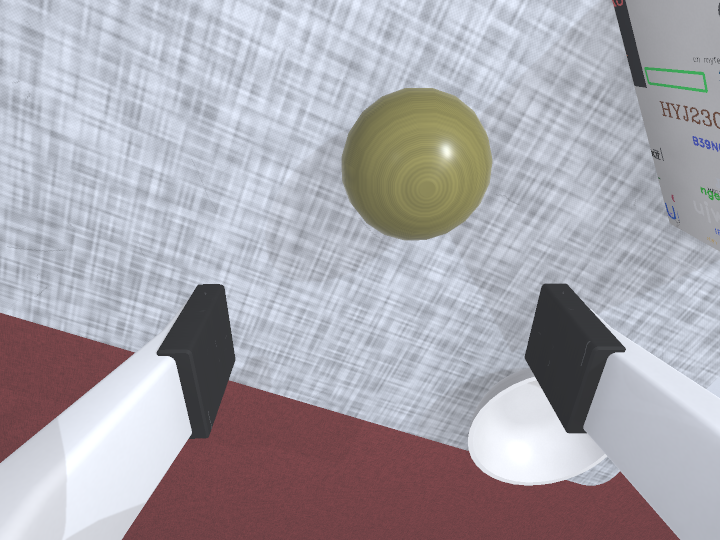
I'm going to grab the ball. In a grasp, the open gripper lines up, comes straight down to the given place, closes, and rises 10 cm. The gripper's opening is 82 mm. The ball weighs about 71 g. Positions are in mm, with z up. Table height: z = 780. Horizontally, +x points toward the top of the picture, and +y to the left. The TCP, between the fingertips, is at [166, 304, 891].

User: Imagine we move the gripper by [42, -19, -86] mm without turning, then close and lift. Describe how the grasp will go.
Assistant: It's held firmly, and lifts cleanly.
